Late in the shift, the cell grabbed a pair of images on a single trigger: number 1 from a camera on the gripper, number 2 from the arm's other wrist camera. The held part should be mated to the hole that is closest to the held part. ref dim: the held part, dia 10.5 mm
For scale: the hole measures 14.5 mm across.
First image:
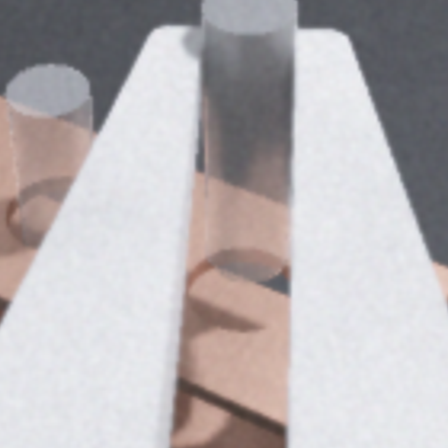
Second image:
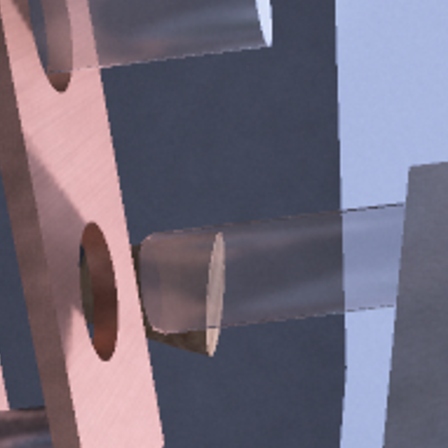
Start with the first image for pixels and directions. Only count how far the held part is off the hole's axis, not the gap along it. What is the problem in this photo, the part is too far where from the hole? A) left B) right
B
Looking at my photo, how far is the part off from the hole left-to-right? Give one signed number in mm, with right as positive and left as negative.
+1 mm
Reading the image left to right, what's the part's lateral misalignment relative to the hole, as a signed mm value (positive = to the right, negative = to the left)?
+1 mm
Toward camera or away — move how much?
1 mm toward the camera.
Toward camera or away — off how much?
1 mm away from the camera.
